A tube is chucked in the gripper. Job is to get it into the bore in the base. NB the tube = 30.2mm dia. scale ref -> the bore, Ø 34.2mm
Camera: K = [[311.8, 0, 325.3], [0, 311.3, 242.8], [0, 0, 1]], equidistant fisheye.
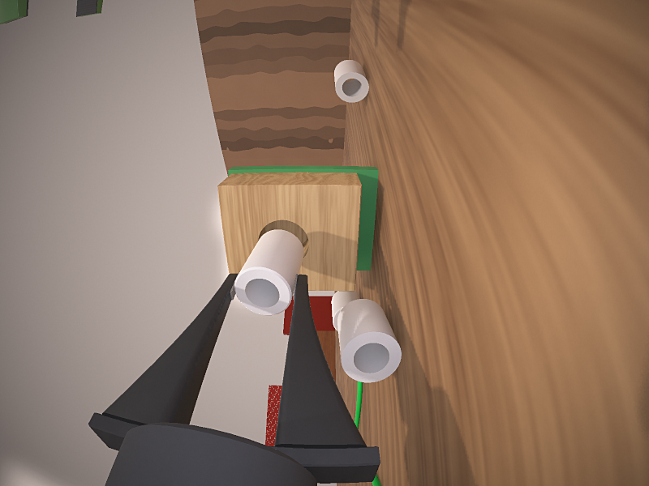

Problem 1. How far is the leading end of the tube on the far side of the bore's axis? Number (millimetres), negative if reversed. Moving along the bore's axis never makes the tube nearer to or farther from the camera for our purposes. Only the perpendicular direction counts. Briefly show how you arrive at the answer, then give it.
Tip at x=280, y=251, bore at x=283, y=243
Gap along the axis ≈ 13.8 mm
Pushed straight in, it lands at x=282, y=241
Its miss has a component of 1.7 px closer to the camera
Scale that way ≈ 1.34 px/mm
Offset = 1.7 / 1.34 = 1.3 mm
Final answer: -1.3

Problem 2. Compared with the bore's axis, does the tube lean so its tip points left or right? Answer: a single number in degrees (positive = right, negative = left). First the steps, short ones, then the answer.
Tip at x=280, y=251
30 mm back along its center line: x=269, y=277
If it were straight, that would be at x=273, y=277
The difference has a component of 4.2 px left
At about 1.84 px/mm, that's 4.2 / 1.84 = 2.3 mm
Its rear end leans asin(2.3 / 30) = 4° that way, so its tip points right
Final answer: 4

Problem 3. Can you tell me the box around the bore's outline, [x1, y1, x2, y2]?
[258, 220, 308, 265]

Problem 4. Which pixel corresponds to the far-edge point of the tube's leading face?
x=275, y=270

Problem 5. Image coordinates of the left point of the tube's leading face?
x=257, y=244

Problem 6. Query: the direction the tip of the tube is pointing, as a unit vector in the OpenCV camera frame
[0.08, -0.44, 0.89]

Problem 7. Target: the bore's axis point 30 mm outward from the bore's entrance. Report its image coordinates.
x=277, y=266
